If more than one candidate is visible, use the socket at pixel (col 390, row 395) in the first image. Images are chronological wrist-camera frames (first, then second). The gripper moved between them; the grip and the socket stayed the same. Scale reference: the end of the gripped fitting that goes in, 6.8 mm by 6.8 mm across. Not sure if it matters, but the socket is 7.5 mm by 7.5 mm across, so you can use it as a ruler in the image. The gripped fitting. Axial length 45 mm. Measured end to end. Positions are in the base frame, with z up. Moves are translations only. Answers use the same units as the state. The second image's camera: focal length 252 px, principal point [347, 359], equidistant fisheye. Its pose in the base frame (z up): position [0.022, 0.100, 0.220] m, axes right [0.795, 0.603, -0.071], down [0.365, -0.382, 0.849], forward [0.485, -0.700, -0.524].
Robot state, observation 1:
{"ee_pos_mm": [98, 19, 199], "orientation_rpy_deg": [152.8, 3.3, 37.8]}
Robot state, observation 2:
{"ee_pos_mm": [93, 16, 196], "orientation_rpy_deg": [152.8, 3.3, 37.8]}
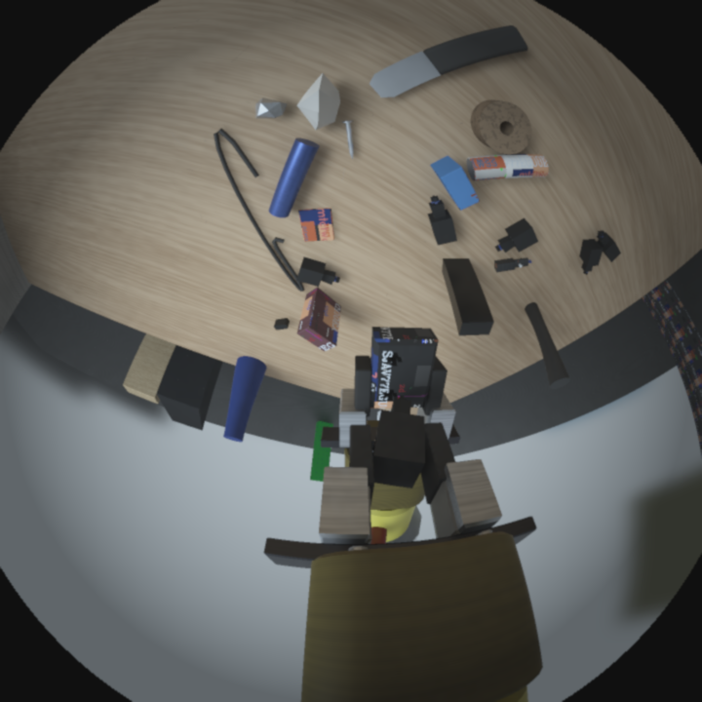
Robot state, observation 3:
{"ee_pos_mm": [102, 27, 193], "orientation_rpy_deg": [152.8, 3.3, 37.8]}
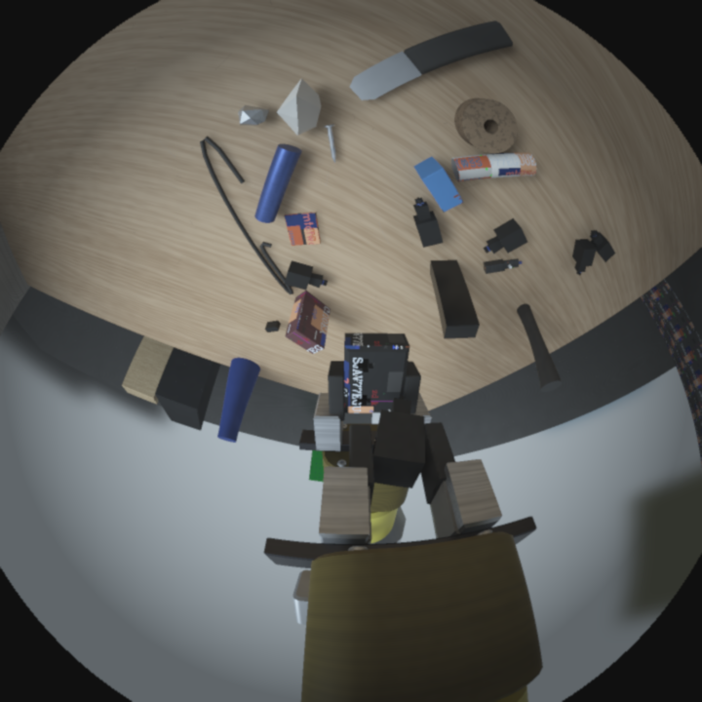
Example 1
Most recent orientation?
[152.8, 3.3, 37.8]

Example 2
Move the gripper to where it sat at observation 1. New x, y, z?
[98, 19, 199]
